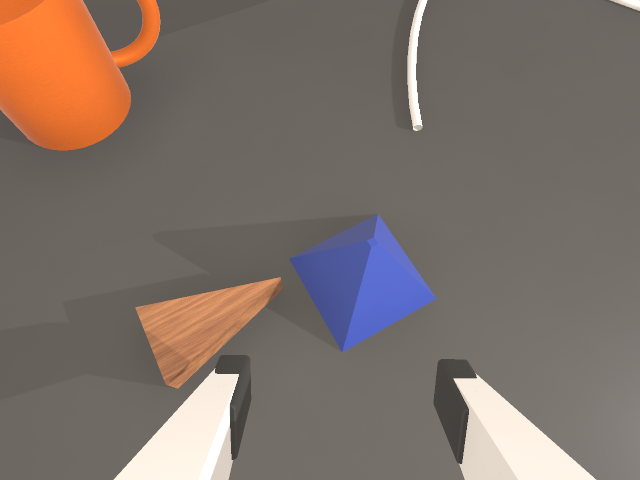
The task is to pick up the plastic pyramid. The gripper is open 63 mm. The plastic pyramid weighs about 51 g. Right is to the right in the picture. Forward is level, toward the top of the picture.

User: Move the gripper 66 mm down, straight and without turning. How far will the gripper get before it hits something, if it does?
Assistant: About 60 mm
